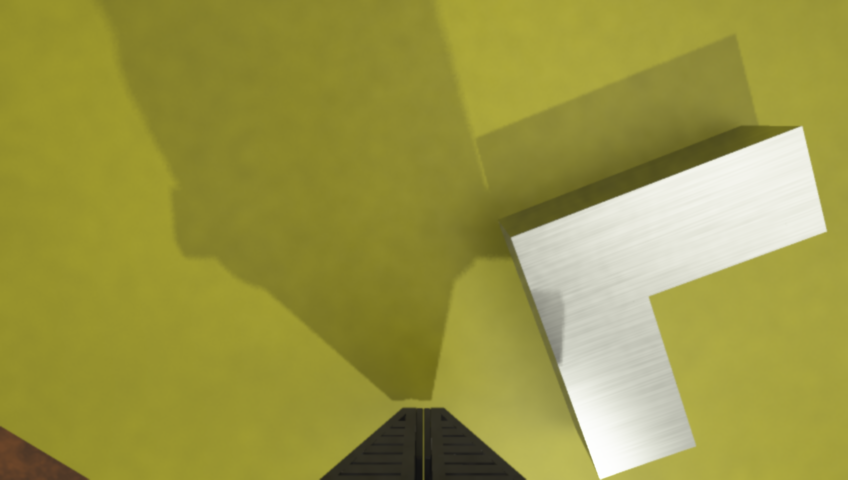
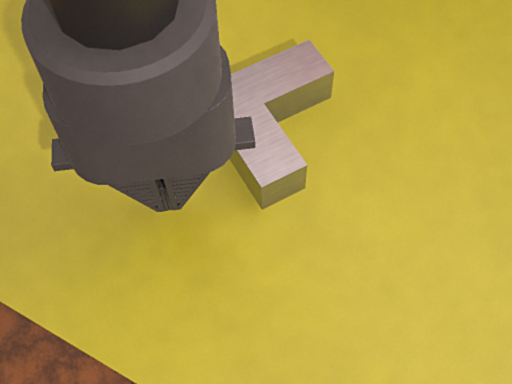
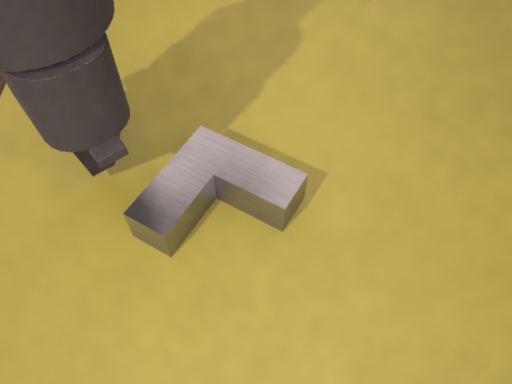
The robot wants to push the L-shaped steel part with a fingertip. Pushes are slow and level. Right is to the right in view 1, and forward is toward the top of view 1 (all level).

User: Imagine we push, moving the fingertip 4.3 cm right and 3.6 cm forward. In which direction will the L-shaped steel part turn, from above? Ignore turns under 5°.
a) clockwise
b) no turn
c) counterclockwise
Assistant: b

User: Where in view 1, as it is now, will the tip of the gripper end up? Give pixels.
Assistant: [579, 313]
